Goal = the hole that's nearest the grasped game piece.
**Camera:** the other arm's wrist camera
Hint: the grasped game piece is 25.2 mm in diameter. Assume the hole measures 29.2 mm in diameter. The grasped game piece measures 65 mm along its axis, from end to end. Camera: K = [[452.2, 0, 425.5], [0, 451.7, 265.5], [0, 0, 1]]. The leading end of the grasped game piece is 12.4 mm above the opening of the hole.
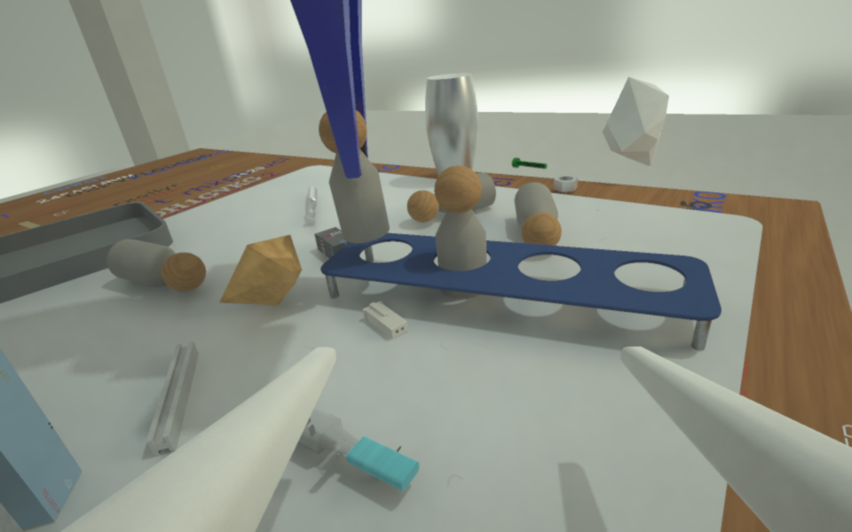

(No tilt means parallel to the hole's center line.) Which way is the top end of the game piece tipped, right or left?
It's tipped left.

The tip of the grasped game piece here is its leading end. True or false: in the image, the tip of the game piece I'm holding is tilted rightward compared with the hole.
True

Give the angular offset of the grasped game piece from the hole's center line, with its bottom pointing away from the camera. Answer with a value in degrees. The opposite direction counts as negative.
+1

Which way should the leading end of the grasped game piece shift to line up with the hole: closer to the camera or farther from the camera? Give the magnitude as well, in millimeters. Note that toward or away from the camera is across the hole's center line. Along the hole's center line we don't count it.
1.3 mm farther

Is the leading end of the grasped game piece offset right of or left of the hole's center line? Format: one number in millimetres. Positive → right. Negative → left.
-8.8

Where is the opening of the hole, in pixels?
(385,250)

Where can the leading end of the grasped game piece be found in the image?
(366,232)

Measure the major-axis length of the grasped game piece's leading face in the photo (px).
46

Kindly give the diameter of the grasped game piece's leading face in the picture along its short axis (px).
18

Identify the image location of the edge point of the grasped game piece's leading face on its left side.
(344,237)

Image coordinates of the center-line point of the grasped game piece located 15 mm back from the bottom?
(360,206)

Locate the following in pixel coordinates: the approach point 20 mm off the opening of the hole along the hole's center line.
(380,216)

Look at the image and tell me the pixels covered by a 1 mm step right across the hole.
1.8

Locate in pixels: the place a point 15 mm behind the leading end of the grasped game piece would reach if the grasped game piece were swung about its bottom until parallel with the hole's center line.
(362,206)

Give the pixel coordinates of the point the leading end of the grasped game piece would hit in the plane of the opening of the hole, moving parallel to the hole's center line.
(370,253)
